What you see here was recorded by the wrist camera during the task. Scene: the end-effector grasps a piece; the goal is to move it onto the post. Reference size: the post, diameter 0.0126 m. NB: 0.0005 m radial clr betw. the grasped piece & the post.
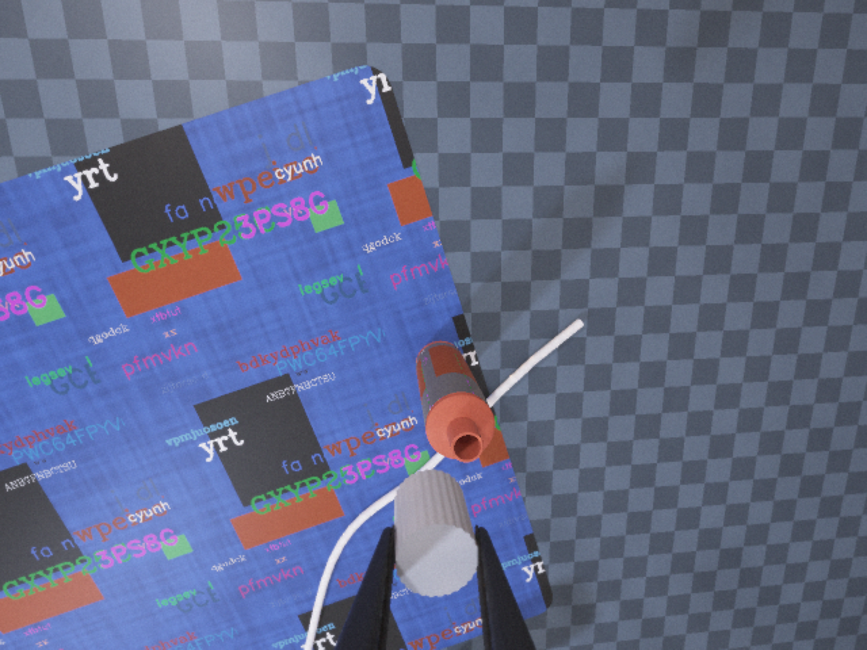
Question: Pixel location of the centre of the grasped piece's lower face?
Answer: (429, 500)
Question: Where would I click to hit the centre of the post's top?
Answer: (467, 447)
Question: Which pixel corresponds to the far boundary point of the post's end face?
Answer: (470, 462)
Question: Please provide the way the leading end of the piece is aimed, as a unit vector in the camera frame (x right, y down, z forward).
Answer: [-0.10, -0.21, 0.97]
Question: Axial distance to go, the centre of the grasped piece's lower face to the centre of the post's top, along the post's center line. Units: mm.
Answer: 40.0 mm
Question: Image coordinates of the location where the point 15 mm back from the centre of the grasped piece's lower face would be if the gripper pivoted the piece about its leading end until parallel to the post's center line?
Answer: (433, 537)
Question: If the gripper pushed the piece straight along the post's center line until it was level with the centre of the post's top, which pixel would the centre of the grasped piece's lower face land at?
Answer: (420, 434)
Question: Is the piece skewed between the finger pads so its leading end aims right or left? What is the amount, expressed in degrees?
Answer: 6° left
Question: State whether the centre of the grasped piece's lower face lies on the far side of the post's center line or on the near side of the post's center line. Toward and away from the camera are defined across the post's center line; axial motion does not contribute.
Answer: Near side
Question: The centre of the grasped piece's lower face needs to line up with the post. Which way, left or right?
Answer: Right
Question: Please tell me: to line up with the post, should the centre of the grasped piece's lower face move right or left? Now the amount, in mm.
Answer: 15.9 mm right
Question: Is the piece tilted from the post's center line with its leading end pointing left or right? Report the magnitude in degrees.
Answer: 0°
